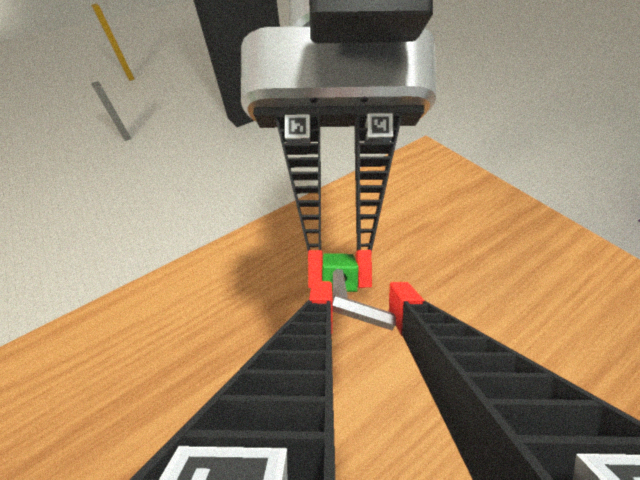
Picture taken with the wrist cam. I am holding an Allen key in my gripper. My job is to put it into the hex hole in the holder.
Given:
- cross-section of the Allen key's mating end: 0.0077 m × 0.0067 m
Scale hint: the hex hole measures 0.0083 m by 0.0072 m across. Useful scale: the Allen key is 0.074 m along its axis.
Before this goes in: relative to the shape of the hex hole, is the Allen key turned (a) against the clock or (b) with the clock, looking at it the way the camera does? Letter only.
b

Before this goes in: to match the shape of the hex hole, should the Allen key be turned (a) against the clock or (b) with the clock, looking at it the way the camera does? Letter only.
a

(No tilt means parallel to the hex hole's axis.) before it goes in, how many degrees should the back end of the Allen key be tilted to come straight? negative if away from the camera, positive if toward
-3.3°

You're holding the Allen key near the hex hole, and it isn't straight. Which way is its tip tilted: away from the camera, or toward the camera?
away

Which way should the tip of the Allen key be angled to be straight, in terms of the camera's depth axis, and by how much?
Toward the camera, 3.3°

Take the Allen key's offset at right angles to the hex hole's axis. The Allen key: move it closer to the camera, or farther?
Farther

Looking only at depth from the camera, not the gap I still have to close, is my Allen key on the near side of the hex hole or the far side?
It's on the near side.

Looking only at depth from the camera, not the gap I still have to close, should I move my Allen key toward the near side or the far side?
Toward the far side.

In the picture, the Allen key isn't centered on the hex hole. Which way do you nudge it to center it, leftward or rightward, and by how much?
Rightward, 1.6 mm

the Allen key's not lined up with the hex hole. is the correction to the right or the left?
to the right
